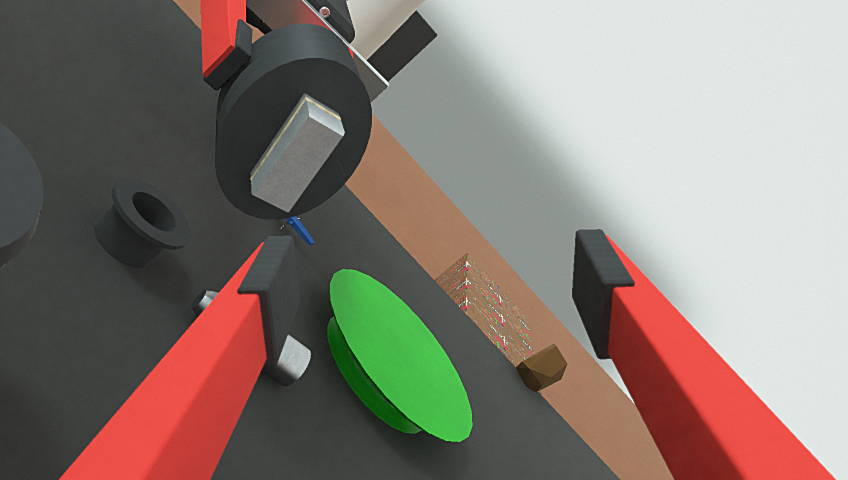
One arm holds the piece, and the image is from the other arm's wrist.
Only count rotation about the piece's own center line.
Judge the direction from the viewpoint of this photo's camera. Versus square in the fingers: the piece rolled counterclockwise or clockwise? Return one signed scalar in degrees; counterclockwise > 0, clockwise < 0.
11
